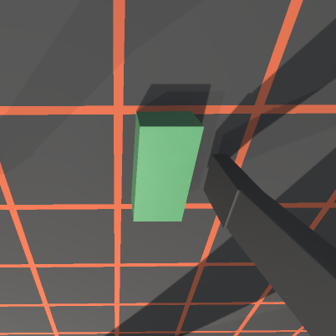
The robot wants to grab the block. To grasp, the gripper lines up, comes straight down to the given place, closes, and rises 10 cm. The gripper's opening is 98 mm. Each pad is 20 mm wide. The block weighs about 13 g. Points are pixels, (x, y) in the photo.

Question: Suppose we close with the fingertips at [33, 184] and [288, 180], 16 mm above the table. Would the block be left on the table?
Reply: Yes
